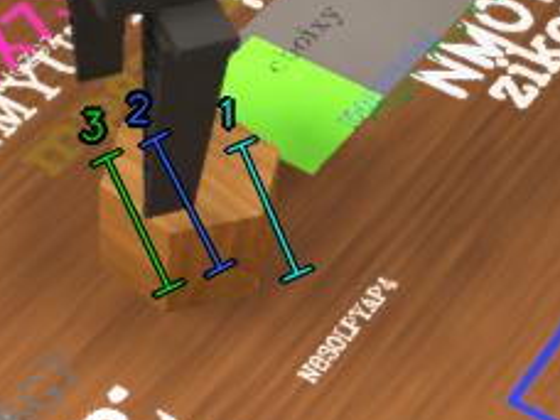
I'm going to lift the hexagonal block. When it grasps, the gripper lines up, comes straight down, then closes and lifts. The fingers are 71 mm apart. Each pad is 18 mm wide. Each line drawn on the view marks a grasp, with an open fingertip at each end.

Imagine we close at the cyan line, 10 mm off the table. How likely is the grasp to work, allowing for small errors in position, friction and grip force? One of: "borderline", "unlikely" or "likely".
unlikely
